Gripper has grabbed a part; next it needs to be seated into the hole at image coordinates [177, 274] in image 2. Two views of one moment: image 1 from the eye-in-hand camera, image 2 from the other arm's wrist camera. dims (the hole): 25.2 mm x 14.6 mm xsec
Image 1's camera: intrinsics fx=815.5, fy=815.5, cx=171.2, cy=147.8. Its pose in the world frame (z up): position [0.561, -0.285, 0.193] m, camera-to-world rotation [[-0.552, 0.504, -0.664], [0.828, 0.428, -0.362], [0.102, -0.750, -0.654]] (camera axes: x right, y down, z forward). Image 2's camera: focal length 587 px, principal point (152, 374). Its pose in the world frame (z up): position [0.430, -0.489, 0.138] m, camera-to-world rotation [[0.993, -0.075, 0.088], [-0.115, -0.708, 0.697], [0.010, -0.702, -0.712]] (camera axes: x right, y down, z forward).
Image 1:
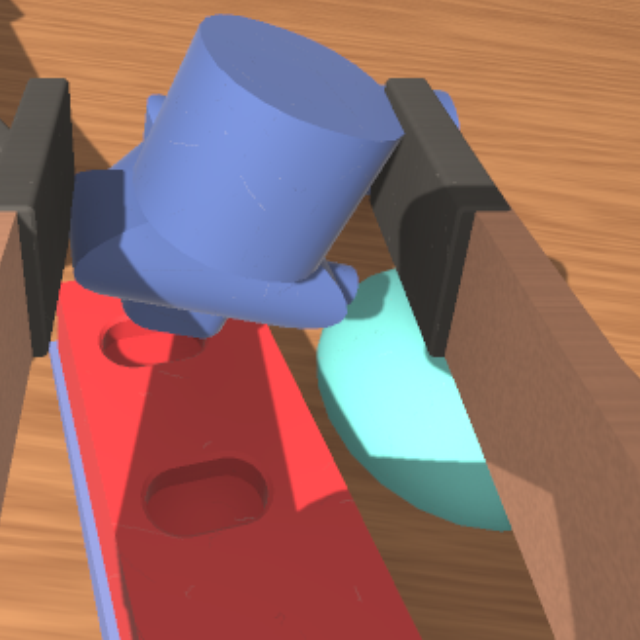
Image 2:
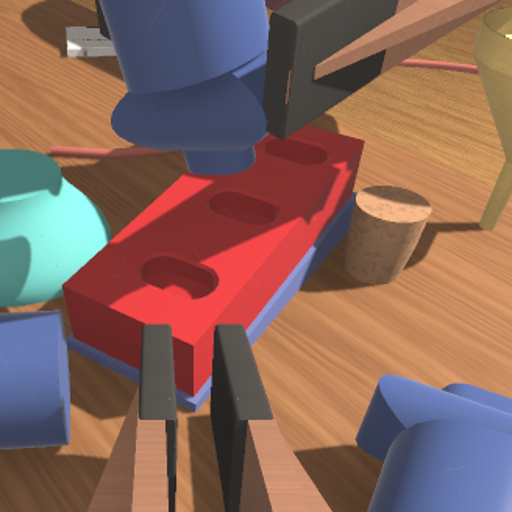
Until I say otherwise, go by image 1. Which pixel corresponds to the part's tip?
(170, 313)
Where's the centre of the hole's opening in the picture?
(154, 336)
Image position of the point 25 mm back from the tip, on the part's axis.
(221, 220)
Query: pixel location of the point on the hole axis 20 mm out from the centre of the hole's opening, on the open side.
(160, 275)
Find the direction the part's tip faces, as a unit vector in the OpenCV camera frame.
[-0.38, 0.79, 0.48]
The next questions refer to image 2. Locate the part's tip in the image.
(221, 165)
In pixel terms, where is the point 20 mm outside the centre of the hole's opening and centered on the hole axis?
(175, 220)
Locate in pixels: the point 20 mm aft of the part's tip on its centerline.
(204, 94)
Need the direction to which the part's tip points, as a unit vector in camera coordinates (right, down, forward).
[0.30, 0.75, 0.59]
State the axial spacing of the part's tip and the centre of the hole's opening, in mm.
28.2
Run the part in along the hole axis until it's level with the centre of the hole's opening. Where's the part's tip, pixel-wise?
(218, 244)
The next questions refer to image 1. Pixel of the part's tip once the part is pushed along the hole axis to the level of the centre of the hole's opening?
(161, 403)
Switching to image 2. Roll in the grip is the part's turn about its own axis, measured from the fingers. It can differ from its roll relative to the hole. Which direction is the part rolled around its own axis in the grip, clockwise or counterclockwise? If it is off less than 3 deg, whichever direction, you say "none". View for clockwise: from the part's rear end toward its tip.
counterclockwise
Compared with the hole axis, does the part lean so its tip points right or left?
right
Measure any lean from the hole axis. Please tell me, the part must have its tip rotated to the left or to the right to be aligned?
To the left.
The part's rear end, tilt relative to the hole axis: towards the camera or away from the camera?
away
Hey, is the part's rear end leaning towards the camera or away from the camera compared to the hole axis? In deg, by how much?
11.3 deg away
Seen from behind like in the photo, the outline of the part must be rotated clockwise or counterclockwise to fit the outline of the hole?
counterclockwise
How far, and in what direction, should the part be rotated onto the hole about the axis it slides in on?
6.1 degrees counterclockwise
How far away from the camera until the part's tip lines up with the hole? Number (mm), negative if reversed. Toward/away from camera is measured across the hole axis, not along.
-14.5
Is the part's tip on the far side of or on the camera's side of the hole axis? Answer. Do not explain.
far side
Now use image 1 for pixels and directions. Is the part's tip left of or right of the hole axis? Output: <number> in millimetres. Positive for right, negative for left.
2.9
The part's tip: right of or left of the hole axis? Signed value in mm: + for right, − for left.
2.9
